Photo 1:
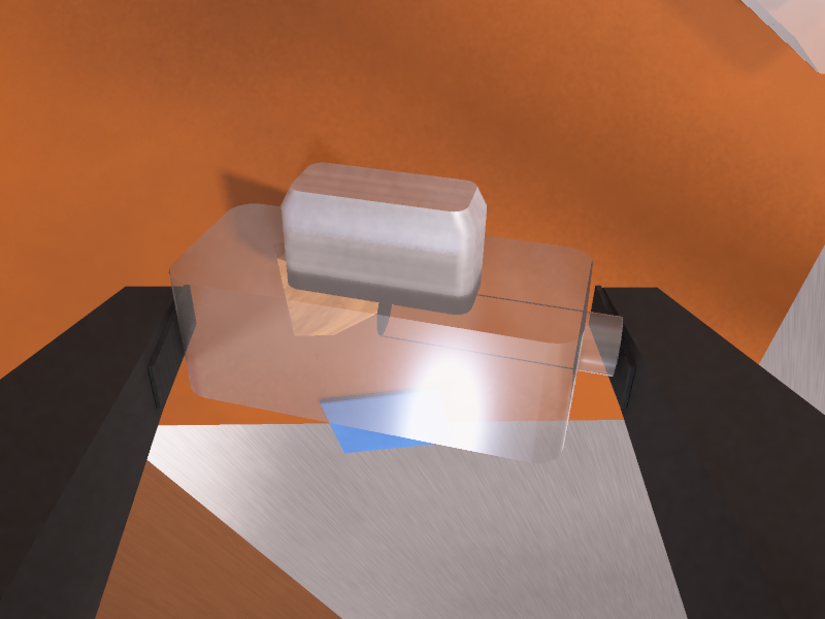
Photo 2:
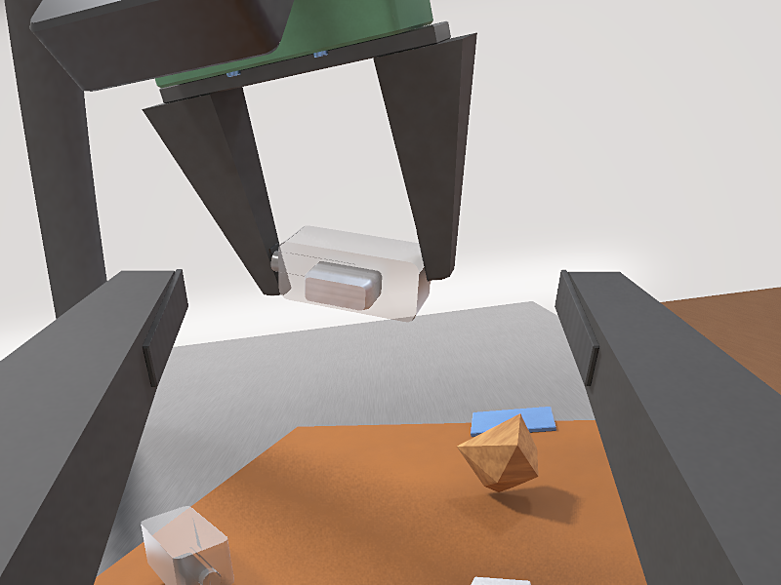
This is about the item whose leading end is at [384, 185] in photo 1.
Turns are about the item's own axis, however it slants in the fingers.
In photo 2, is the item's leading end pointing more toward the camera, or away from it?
Toward

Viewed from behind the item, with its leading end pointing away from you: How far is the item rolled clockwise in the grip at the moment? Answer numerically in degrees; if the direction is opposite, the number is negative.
-16

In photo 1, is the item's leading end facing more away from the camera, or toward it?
Toward
